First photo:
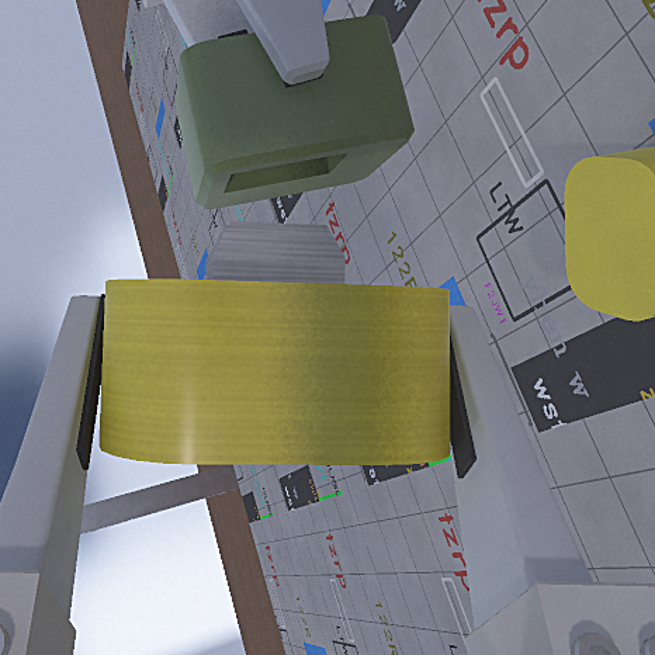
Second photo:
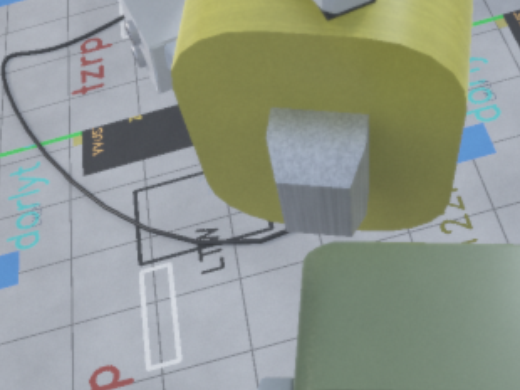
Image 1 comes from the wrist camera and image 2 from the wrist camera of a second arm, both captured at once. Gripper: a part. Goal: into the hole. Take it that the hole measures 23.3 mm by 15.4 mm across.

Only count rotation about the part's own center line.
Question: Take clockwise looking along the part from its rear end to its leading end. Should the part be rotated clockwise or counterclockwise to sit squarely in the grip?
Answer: counterclockwise
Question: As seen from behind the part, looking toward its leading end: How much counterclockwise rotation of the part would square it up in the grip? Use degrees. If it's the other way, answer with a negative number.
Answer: 6
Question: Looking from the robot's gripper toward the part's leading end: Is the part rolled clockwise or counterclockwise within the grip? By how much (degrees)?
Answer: clockwise, 6°
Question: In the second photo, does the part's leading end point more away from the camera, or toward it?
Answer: toward
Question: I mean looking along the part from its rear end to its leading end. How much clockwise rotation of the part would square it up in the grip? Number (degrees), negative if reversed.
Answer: -6
